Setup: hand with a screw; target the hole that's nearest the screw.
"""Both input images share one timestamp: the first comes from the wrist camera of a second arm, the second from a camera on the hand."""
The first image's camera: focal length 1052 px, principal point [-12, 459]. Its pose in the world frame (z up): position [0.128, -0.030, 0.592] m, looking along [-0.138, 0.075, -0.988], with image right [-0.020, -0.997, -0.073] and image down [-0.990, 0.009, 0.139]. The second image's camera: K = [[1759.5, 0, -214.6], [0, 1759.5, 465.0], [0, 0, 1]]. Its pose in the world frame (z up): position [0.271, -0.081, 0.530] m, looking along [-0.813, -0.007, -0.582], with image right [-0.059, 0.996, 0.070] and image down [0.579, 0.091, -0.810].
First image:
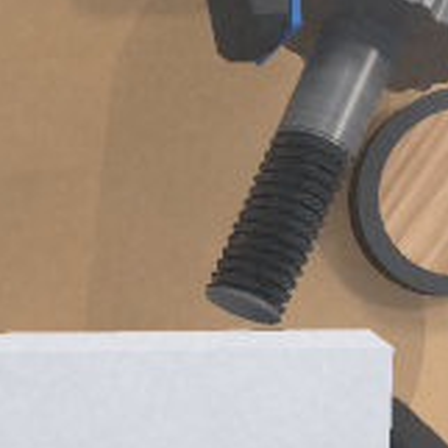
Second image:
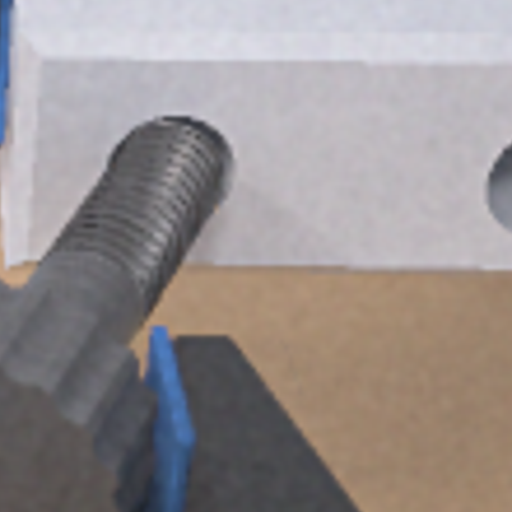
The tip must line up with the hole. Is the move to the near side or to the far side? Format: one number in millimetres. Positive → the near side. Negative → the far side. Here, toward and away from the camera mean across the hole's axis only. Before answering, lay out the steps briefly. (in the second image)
The second image: tip at [174, 168], hole at [169, 175]
The first image: tip at [241, 308], hole at [235, 331]
Let g be the gap along the axis, d the offset away from the second image's camera, and s the offset to the right in the second image
s ≈ 0.6 mm
In the second image it looks -0.5 mm out along the axis: 0.46 g + 0.89 d = -0.5
In the first image it looks 2.6 mm out along the axis: 1.0 g + 0.01 d - 0.01 s = 2.6
Solving: g = 2.6 mm, d = -1.9 mm
=> -1.9
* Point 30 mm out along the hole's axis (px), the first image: [240, 73]
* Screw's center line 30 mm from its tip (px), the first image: [343, 79]
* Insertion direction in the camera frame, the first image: [0.01, 0.99, 0.13]
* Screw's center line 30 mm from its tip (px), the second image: [43, 366]
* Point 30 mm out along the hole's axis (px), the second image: [212, 354]
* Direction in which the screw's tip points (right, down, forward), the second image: [0.48, -0.62, 0.63]
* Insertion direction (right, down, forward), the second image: [0.07, -0.59, 0.81]
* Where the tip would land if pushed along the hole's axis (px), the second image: [170, 154]
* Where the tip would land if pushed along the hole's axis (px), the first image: [240, 331]
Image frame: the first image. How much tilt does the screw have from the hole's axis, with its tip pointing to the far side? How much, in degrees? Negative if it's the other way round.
-14
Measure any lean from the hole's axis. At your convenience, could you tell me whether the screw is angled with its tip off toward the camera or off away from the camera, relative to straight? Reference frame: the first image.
Toward
